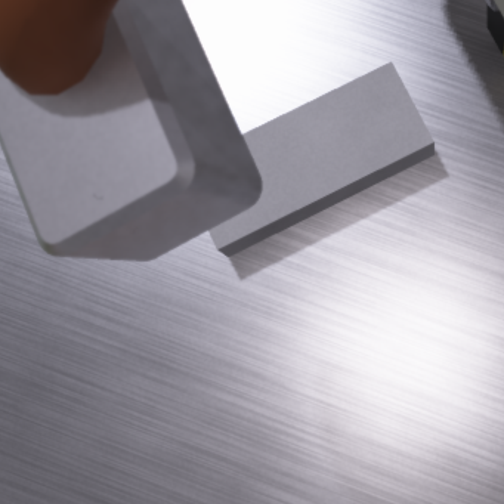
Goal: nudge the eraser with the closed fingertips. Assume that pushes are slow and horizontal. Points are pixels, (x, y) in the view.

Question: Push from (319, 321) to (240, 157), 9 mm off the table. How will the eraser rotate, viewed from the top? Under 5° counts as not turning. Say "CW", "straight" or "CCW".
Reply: CW
